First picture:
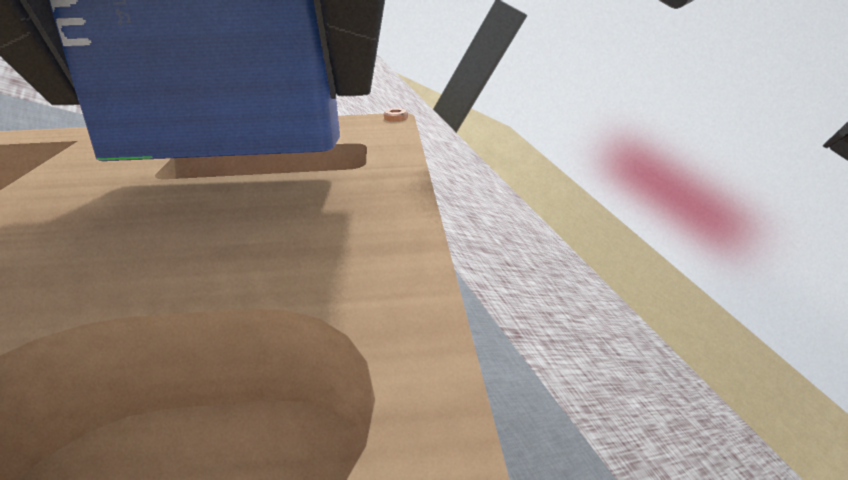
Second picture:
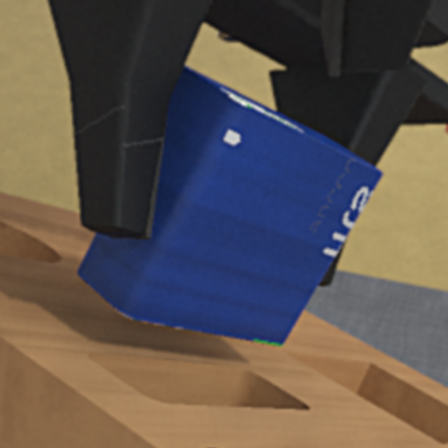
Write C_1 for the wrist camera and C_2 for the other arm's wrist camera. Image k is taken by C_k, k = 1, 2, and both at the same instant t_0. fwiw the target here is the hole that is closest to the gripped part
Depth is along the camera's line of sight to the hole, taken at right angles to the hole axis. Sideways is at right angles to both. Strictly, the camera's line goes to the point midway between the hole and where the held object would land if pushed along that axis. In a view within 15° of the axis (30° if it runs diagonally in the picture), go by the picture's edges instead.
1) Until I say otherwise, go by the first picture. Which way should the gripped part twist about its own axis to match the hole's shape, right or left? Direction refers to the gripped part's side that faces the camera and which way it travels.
Right
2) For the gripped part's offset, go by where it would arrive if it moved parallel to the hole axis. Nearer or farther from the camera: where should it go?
farther
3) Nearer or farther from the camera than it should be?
nearer
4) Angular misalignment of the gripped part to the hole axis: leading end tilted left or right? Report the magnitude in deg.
1.8° left
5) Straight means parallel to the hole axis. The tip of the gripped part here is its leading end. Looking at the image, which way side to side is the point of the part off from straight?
Left
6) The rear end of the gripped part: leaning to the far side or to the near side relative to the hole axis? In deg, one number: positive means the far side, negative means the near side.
7.0
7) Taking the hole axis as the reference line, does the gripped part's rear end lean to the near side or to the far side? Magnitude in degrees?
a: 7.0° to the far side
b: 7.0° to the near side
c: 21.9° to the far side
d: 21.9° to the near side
a
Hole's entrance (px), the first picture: (266, 159)
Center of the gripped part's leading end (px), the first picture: (225, 147)
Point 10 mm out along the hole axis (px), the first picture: (258, 117)
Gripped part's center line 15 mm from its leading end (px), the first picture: (210, 69)
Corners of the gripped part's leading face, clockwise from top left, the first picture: (89, 162), (133, 144), (341, 135), (332, 151)
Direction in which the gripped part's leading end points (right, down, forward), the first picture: [0.04, 0.92, 0.39]
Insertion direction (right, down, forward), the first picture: [0.02, 0.86, 0.50]
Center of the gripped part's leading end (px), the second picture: (187, 311)
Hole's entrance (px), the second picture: (207, 383)
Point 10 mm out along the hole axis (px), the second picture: (230, 330)
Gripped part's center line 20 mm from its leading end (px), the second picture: (240, 214)
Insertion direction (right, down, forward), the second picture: [-0.39, 0.90, 0.21]
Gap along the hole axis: 7.9 mm
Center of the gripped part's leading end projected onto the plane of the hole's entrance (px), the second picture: (170, 351)
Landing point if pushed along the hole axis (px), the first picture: (234, 183)
